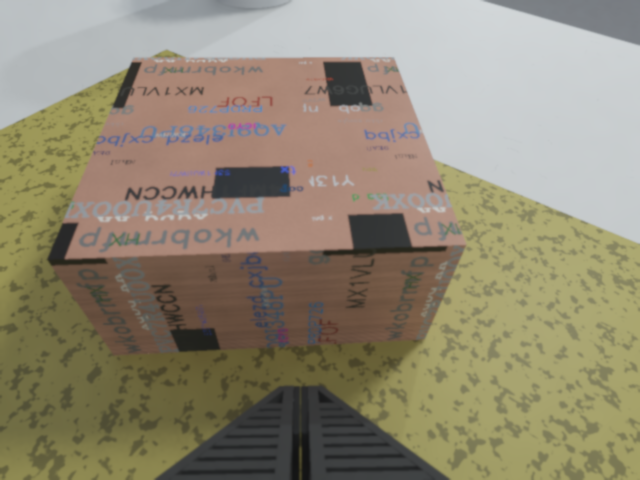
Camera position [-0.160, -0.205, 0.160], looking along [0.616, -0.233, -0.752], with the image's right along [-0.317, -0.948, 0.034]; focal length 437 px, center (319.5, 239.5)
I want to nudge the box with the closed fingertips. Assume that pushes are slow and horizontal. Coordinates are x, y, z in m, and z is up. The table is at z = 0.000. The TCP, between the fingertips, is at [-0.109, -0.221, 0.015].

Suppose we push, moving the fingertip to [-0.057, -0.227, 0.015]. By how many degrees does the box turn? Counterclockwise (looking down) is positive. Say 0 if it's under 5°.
0

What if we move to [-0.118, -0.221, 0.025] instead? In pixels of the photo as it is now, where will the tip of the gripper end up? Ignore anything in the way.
[310, 423]

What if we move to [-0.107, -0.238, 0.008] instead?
[346, 394]

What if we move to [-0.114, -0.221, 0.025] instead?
[306, 411]

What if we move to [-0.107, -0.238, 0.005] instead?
[344, 397]

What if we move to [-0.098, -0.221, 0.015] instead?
[291, 376]

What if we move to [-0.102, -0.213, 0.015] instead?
[273, 393]
